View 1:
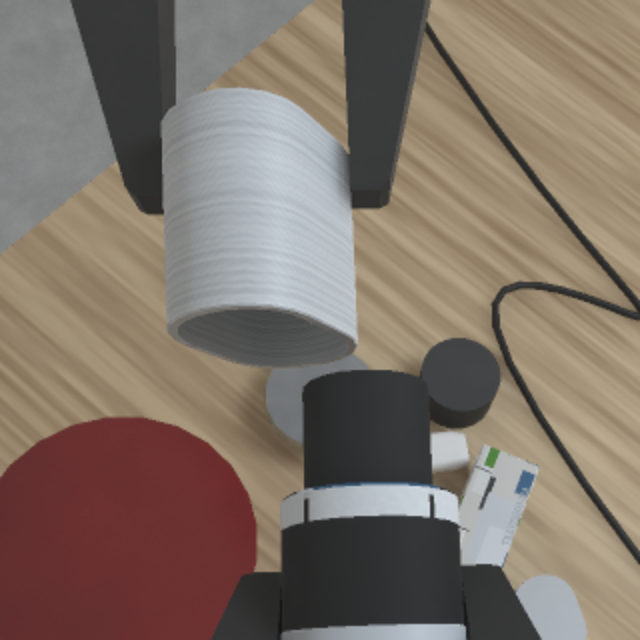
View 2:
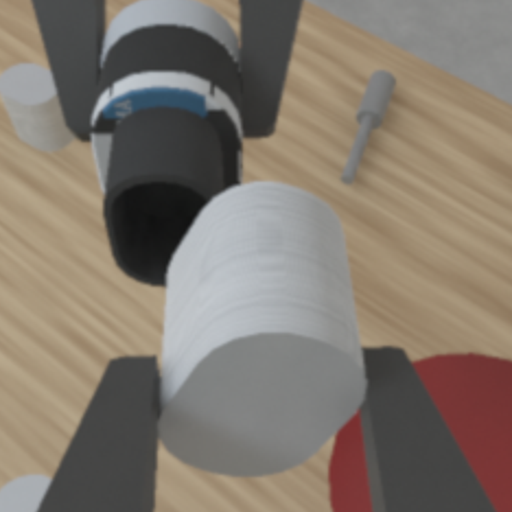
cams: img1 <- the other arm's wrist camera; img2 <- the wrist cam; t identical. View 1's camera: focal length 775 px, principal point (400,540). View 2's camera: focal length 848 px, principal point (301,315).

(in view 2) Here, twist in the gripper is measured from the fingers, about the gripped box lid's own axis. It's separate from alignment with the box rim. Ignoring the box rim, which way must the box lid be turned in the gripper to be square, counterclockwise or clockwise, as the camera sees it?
It must be turned counterclockwise in the gripper.
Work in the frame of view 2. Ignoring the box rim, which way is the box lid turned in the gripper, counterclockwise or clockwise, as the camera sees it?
It's turned clockwise in the gripper.
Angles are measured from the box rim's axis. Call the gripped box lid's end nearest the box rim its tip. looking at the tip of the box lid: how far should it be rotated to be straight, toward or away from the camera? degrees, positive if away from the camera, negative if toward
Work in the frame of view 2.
-5.5°
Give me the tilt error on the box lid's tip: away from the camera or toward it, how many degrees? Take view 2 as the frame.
Away from the camera, 5.5°
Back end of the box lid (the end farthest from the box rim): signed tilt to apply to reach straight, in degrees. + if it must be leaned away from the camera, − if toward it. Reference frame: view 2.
5.5°
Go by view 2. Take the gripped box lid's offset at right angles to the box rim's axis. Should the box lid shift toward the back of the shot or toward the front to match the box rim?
Toward the back
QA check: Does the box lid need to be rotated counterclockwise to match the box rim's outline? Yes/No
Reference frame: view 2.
Yes
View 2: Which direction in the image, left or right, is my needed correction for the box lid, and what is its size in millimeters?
Left, 16.3 mm
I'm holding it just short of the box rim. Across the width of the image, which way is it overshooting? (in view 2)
To the right.
